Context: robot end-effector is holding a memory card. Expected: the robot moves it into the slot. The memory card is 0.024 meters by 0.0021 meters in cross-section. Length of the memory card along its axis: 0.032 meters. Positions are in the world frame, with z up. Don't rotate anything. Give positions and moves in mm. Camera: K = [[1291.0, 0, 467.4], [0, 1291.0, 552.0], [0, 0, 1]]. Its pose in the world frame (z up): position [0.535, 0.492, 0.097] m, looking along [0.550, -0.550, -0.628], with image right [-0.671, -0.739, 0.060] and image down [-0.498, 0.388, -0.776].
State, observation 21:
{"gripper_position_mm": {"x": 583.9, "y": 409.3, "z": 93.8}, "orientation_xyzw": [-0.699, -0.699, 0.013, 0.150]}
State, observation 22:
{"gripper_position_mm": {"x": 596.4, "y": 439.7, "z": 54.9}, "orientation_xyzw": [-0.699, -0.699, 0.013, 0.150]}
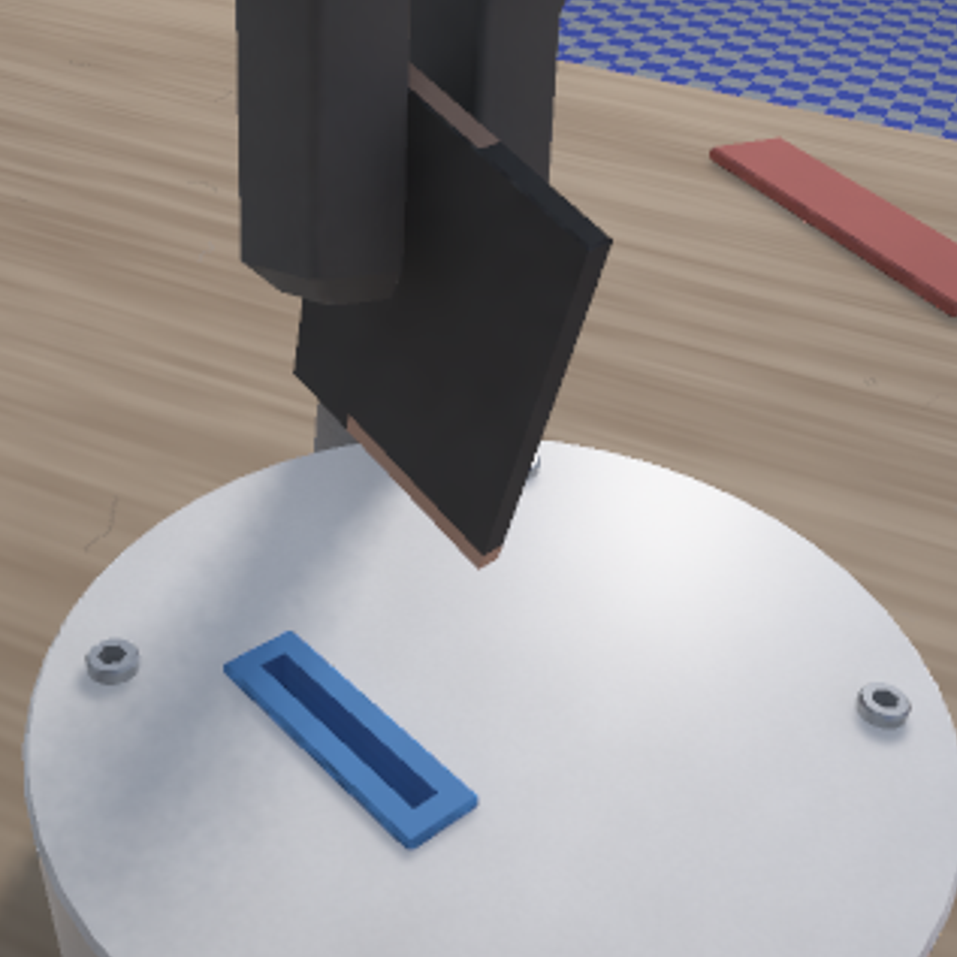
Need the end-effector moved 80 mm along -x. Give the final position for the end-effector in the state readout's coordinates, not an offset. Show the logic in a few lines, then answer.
Now at {"x": 596.4, "y": 439.7, "z": 54.9}
Move by {"x": -80.0, "y": 0.0, "z": 0.0}
x: 596.4 - 80.0 = 516.4
y: 439.7 + 0.0 = 439.7
z: 54.9 + 0.0 = 54.9
So: {"x": 516.4, "y": 439.7, "z": 54.9}
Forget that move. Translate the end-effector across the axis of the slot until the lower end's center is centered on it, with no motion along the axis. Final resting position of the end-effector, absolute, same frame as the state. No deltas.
{"x": 602.9, "y": 439.3, "z": 54.9}
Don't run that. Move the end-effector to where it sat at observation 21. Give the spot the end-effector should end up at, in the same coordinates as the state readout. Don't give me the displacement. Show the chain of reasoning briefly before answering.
Now at {"x": 596.4, "y": 439.7, "z": 54.9}
Move by {"x": -12.5, "y": -30.4, "z": 38.9}
x: 596.4 - 12.5 = 583.9
y: 439.7 - 30.4 = 409.3
z: 54.9 + 38.9 = 93.8
So: {"x": 583.9, "y": 409.3, "z": 93.8}
